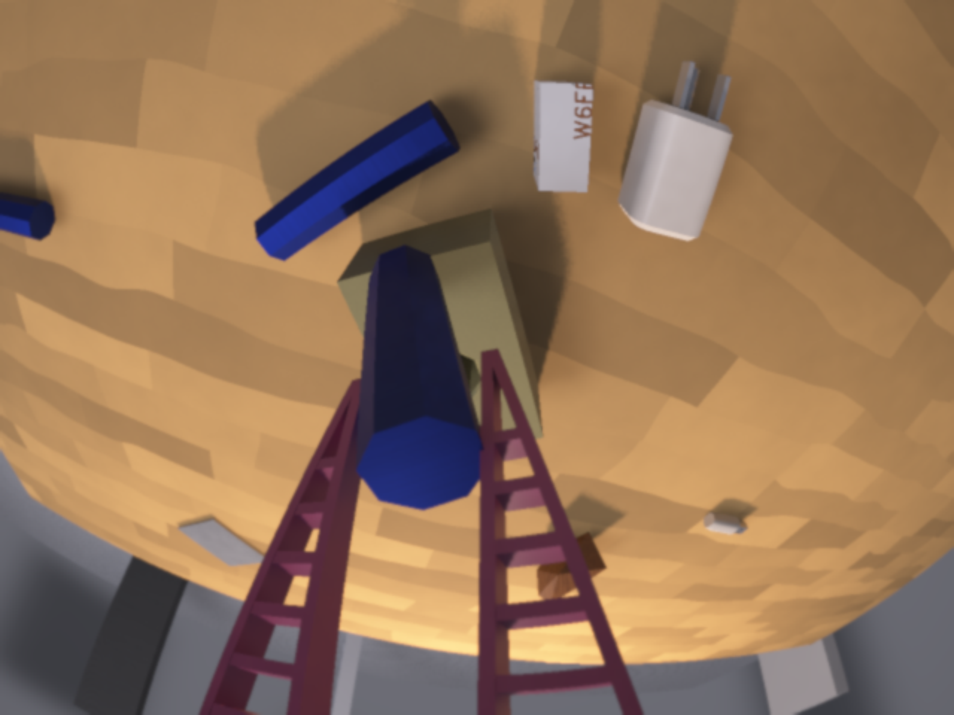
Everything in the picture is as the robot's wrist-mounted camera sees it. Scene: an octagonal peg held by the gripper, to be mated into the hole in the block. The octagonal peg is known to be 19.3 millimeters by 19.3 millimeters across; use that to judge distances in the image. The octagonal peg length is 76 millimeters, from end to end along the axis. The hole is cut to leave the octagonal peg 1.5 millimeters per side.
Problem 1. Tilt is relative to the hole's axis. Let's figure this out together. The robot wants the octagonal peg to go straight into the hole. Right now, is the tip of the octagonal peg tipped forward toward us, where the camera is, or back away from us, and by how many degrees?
Back away from us, 7 degrees.
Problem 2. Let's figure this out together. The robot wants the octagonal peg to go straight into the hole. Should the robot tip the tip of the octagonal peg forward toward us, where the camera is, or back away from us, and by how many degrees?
Forward toward us, 7 degrees.
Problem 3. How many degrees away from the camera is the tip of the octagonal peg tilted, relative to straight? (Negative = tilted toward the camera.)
7°
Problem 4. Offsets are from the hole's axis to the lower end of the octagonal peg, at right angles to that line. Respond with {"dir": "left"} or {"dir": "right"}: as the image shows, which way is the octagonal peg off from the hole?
{"dir": "left"}
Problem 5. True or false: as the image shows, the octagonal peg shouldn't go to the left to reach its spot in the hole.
True
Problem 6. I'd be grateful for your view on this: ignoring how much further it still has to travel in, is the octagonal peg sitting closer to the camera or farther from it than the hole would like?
closer
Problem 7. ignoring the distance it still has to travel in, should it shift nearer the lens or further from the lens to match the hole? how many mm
further from the lens, 39.1 mm
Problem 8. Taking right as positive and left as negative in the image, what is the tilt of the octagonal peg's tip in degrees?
-11°
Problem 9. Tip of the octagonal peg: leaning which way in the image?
Left
